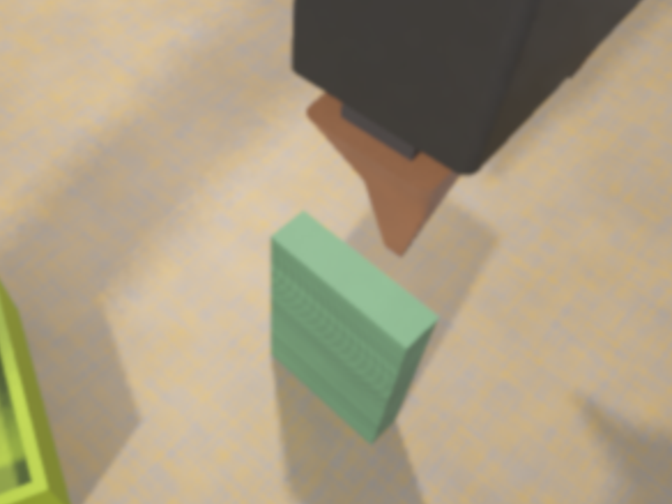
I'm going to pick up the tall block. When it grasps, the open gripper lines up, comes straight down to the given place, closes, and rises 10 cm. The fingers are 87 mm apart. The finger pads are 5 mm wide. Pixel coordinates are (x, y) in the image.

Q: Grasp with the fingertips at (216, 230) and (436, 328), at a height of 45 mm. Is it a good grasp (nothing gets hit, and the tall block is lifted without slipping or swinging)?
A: No
